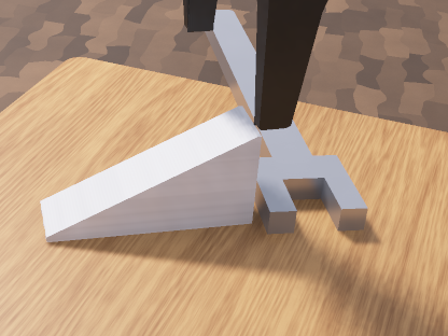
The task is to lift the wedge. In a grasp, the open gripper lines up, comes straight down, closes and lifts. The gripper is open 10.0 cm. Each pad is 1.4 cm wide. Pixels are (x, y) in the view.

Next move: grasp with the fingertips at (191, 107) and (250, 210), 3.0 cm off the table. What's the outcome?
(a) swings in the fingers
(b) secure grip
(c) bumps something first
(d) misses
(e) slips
b
